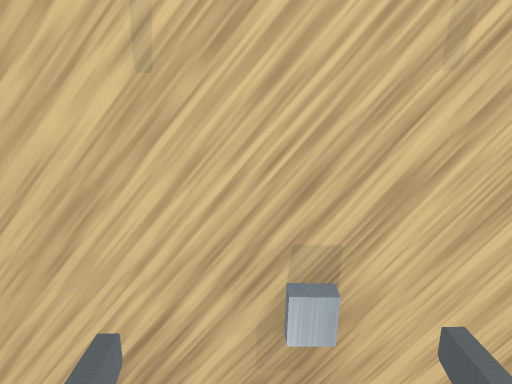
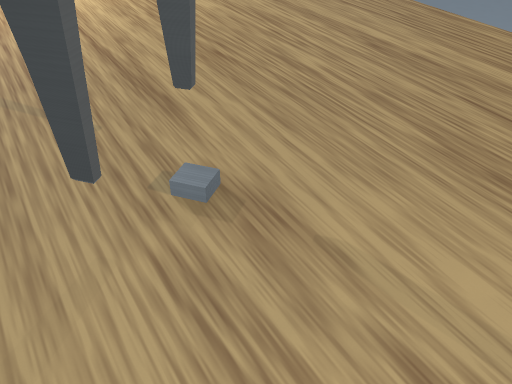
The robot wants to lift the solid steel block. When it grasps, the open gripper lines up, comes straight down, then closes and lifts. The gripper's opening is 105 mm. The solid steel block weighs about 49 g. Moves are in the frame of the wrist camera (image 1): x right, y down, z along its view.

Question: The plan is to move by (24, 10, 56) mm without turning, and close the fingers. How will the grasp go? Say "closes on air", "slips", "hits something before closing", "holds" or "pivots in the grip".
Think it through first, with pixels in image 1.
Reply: Open fingertips: (212, 325) and (440, 320)
Their height above the table: 2 mm
Way in: clear.
The fingers overlap it by 9 mm from their tips.
Width at the pads: 23 mm
Once gripped, the pads press on it head-on.
Weight: about 49 g
Center of mass: (311, 314), 8 mm horizontally from the middle of where it's gripped
The pads can hold that.
Answer: holds
